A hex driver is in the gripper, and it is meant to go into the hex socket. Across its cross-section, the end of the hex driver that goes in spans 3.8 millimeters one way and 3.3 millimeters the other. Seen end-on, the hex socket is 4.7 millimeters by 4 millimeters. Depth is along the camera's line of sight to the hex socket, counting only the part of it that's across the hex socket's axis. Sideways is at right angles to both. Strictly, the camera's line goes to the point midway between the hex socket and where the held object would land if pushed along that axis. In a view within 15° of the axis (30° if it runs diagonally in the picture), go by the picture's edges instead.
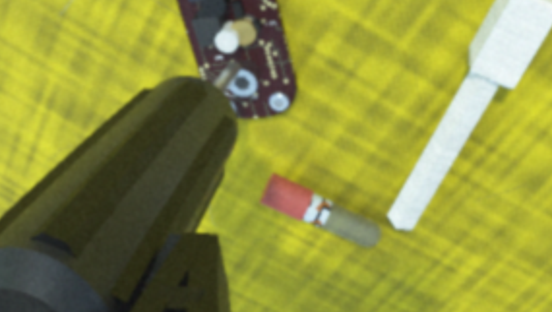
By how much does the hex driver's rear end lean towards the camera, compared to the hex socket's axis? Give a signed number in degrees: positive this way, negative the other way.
17
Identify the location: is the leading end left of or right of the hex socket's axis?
Left
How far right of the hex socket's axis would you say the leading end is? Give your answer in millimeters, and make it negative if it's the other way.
-3
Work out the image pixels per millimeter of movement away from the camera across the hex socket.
3.2
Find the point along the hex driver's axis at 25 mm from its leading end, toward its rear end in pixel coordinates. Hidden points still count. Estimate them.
[215, 92]
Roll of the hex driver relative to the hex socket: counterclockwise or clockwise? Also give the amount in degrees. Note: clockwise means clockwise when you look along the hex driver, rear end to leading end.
Can't tell exactly from this view: somewhere between 13° clockwise and 25° counterclockwise. A closer look or another angle would help.
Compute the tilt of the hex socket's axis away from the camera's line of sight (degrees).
34
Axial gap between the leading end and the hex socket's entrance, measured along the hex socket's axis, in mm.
1 mm
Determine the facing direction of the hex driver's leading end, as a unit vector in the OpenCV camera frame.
[-0.08, -0.29, 0.95]
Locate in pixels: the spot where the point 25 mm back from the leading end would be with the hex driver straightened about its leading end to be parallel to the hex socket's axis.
[209, 121]
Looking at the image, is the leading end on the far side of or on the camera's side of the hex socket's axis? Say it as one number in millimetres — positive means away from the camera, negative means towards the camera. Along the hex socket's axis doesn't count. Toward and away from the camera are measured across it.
-4
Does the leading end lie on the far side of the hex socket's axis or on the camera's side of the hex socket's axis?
Camera's side
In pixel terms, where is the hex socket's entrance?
[242, 83]
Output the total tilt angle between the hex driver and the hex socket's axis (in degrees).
17
